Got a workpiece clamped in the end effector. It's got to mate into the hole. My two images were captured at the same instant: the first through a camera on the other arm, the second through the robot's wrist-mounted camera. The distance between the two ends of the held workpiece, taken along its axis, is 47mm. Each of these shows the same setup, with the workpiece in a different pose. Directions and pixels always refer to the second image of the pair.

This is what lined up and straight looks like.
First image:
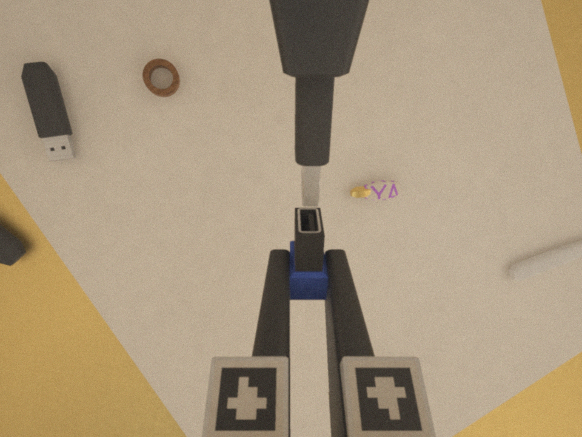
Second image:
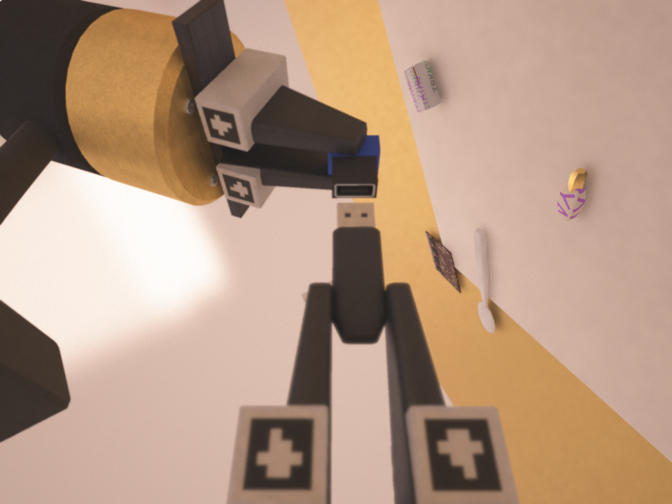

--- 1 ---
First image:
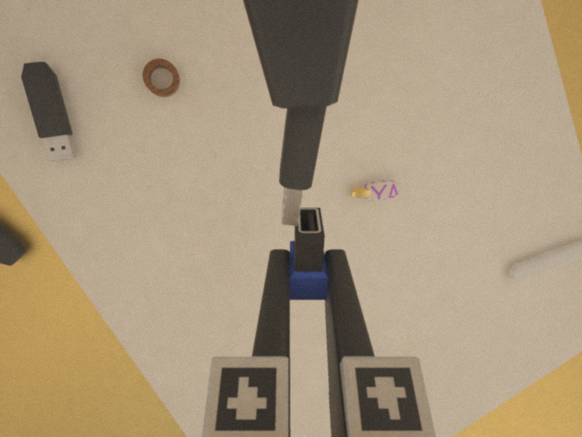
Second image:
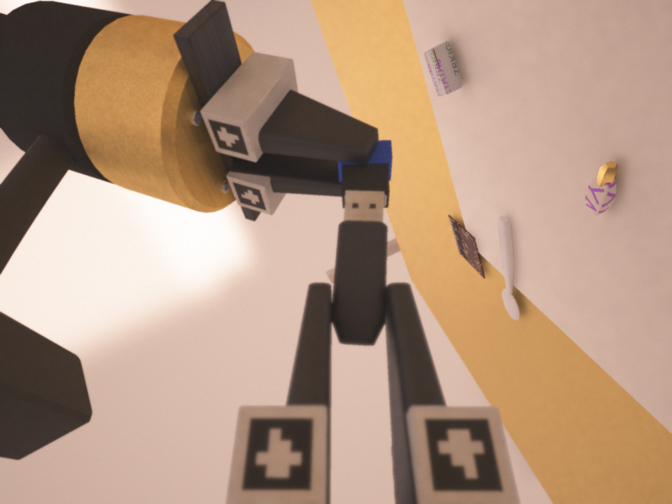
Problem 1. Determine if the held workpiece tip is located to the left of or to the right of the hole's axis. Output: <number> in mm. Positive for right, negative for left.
-0.2
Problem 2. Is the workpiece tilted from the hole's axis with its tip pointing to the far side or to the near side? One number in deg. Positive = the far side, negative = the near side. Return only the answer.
-7
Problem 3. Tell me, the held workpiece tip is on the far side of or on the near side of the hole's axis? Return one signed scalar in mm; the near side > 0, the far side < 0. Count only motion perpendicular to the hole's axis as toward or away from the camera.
5.7
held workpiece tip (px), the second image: [364, 194]
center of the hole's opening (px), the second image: [365, 201]

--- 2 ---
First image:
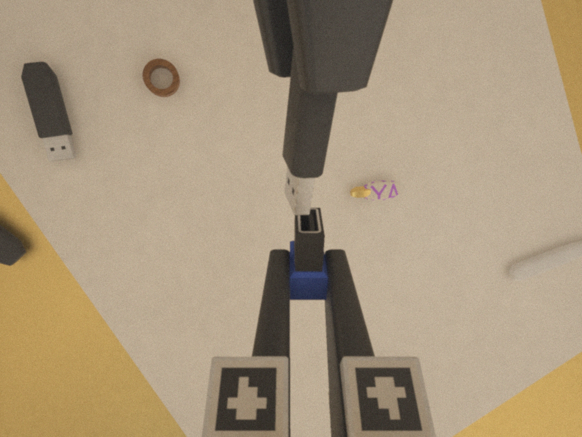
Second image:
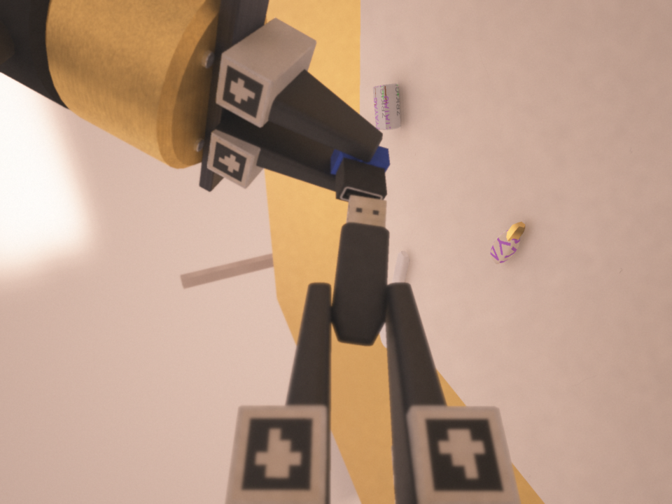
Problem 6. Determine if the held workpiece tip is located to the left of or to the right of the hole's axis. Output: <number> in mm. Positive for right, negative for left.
1.9
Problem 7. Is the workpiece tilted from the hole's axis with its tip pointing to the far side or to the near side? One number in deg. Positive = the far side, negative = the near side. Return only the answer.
-4
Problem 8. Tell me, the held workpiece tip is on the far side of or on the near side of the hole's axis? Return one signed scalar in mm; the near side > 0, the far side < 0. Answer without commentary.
3.2
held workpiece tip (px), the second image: [367, 201]
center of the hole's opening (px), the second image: [361, 197]
